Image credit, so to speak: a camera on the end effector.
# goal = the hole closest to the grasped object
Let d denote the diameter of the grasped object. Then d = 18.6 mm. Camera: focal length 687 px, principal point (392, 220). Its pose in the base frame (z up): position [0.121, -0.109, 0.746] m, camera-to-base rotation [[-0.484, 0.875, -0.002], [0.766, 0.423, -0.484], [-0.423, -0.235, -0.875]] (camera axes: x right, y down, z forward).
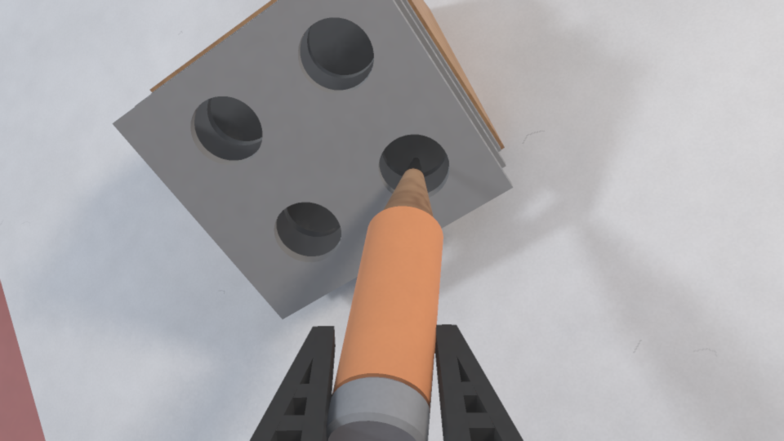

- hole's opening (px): (414, 168)
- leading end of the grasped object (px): (416, 160)
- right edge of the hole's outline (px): (449, 168)
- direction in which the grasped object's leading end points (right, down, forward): [0.11, -0.61, 0.78]
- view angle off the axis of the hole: 22°
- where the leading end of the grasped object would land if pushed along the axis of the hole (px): (416, 156)
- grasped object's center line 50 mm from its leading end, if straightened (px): (415, 242)

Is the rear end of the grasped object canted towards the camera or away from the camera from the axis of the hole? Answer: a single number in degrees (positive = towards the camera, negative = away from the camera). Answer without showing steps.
-12

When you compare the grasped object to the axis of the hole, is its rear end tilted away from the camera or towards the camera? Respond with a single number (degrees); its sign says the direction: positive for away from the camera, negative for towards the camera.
12

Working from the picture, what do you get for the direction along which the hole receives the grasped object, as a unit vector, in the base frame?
[-0.40, -0.59, -0.70]

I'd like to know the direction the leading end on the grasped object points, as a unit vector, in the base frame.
[-0.59, -0.56, -0.59]

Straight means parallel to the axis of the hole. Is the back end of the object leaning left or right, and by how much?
Left, 4°

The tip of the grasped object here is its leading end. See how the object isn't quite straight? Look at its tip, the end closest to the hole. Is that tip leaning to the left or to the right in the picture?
Right

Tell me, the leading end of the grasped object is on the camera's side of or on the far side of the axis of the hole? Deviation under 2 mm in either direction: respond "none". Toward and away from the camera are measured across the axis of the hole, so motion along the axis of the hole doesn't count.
camera's side

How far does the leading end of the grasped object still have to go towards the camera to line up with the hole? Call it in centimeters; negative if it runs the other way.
-0.4
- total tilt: 13°
